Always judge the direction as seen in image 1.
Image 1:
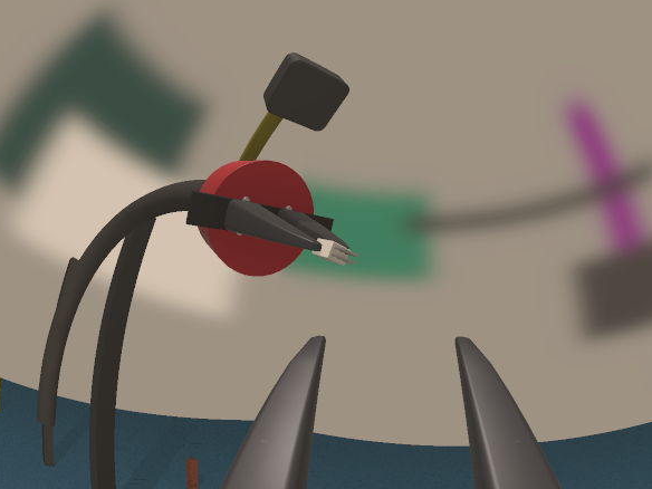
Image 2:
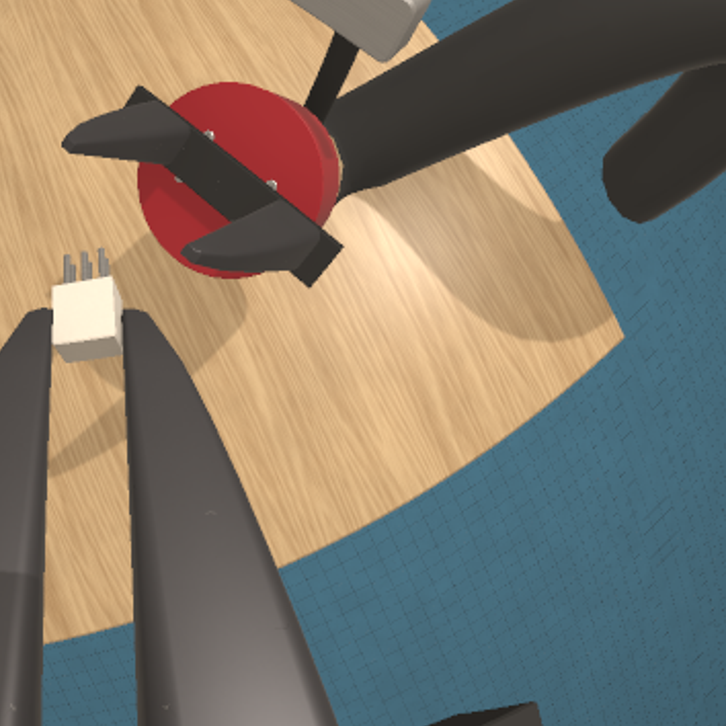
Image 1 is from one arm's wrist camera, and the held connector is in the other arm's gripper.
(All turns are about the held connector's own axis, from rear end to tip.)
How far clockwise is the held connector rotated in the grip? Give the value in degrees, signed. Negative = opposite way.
16

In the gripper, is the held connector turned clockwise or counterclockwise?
Clockwise
